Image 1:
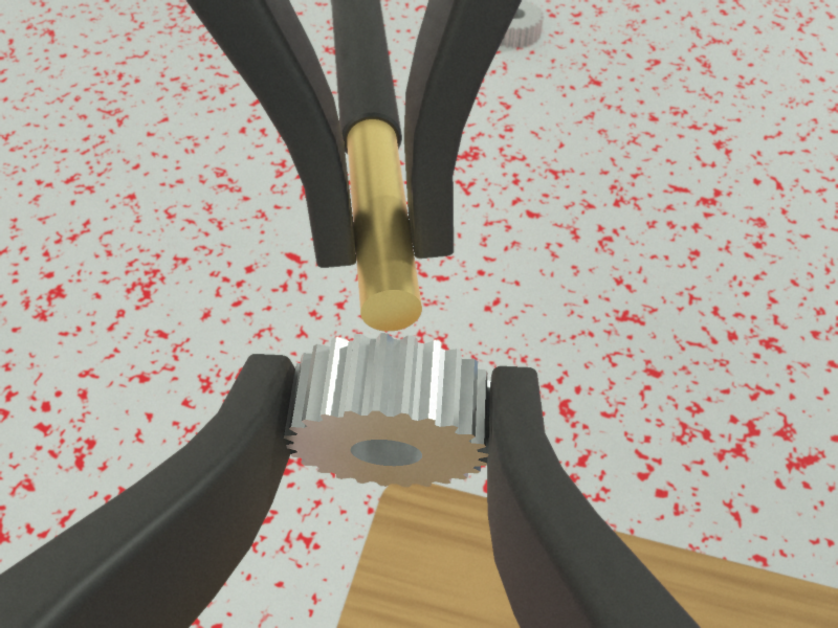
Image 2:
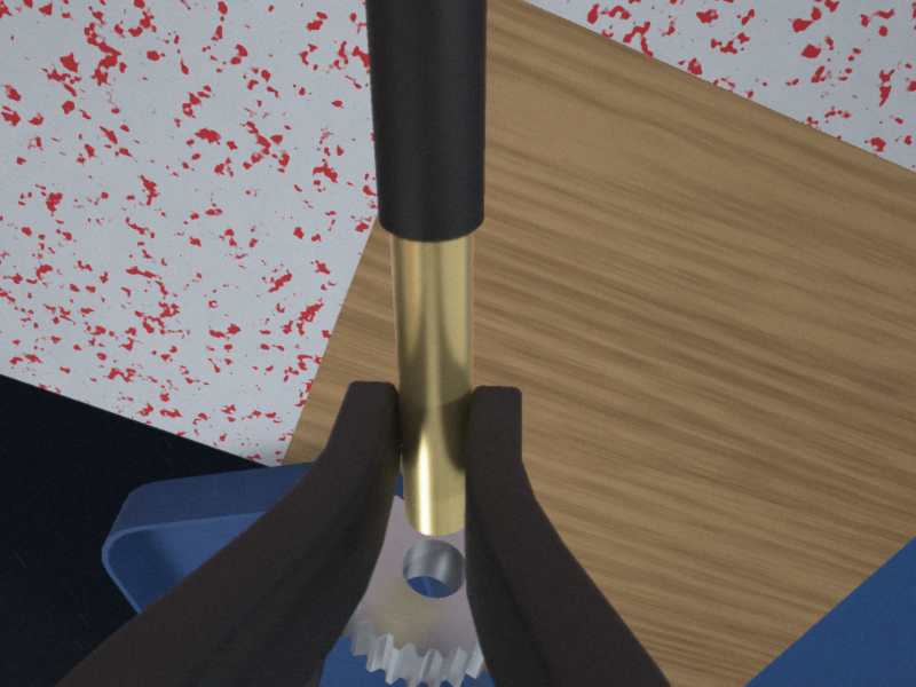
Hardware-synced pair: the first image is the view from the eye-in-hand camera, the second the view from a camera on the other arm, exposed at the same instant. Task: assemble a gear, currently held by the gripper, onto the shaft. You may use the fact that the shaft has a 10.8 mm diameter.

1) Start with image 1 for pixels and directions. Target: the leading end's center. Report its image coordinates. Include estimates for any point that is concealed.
(393, 381)
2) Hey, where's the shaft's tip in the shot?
(391, 311)
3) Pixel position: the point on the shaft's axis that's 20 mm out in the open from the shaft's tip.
(402, 405)
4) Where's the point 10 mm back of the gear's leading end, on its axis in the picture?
(387, 439)
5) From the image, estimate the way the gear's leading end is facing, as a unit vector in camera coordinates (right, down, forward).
[0.06, -0.85, 0.52]
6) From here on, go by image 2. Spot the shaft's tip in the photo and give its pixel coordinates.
(438, 510)
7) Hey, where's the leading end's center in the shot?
(434, 568)
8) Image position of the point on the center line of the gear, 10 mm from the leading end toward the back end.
(426, 597)
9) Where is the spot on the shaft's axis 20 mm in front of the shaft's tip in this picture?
(440, 595)
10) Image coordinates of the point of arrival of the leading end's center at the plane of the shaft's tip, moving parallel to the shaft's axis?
(433, 505)
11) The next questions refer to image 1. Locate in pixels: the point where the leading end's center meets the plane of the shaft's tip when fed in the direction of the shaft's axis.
(386, 315)
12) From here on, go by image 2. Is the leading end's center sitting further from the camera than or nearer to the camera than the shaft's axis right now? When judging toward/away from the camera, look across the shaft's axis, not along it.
Further
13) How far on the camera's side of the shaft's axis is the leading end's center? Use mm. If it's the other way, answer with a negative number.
-1.2
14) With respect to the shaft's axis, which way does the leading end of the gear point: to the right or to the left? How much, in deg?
Right, 9 deg
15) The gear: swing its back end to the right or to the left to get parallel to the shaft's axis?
Right
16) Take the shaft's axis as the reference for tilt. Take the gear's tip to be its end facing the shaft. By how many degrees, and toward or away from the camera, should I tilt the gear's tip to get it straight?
12 degrees, away from the camera.
